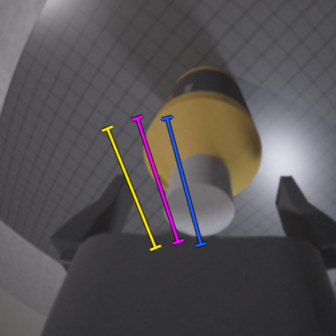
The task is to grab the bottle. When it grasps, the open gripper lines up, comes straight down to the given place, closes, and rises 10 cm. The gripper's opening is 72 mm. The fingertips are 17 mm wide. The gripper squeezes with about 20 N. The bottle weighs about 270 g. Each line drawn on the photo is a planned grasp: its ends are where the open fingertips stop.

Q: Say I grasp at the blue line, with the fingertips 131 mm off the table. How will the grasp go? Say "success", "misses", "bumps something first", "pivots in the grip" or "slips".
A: success
